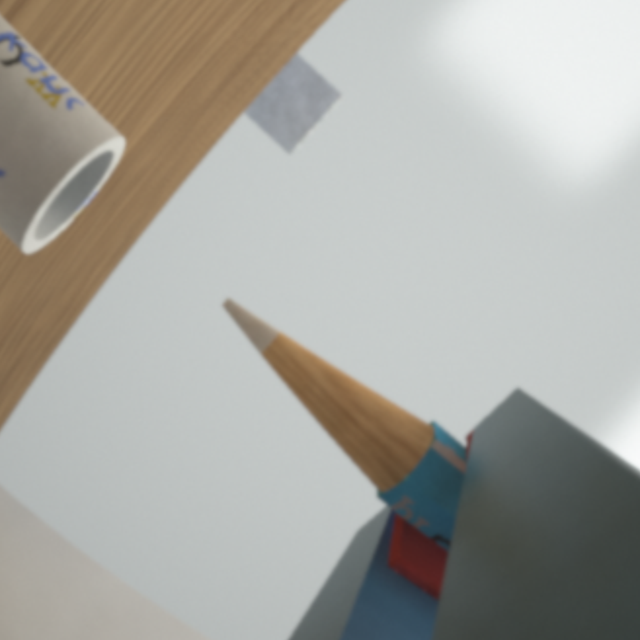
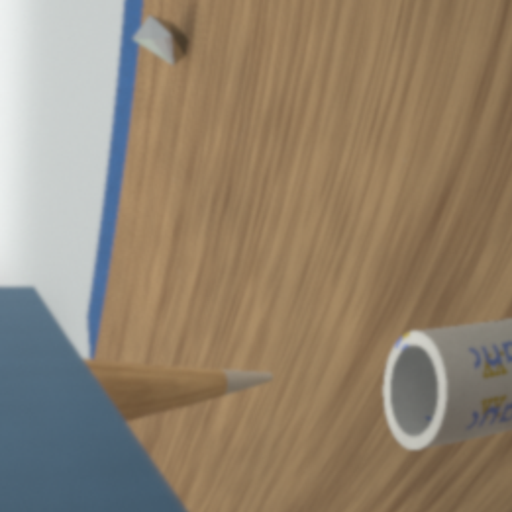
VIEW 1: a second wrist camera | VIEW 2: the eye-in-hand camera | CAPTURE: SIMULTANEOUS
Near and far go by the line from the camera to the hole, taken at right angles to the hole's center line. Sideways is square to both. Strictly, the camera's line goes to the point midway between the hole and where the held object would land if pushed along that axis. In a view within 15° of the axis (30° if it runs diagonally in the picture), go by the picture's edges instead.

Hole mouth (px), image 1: (74, 195)
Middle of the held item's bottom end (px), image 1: (225, 301)
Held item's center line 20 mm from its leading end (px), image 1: (365, 425)
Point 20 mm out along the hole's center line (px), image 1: (222, 330)
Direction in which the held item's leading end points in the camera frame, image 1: [-0.72, -0.68, -0.12]
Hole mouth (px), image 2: (412, 390)
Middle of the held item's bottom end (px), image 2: (270, 376)
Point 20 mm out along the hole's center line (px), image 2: (270, 406)
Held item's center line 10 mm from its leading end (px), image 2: (194, 385)
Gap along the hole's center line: 18 mm
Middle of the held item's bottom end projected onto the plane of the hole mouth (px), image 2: (397, 365)
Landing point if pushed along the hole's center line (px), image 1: (96, 184)

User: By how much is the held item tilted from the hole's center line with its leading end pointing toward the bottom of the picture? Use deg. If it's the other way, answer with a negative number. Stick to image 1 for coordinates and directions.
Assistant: -2

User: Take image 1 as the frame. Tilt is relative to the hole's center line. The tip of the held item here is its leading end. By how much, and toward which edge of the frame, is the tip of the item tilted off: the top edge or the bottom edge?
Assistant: 2° toward the top edge

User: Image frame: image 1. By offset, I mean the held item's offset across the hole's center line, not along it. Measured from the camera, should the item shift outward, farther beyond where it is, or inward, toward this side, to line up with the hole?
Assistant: Inward

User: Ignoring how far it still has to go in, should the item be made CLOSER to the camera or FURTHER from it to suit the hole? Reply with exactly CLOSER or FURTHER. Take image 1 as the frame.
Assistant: CLOSER

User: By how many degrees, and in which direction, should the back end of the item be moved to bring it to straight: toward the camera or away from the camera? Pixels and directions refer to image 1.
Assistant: 5°, away from the camera

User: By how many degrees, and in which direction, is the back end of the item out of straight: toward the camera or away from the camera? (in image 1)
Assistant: 5°, toward the camera

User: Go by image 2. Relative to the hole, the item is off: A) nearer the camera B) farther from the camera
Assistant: B

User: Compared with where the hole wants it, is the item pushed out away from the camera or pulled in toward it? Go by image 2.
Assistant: Pushed out
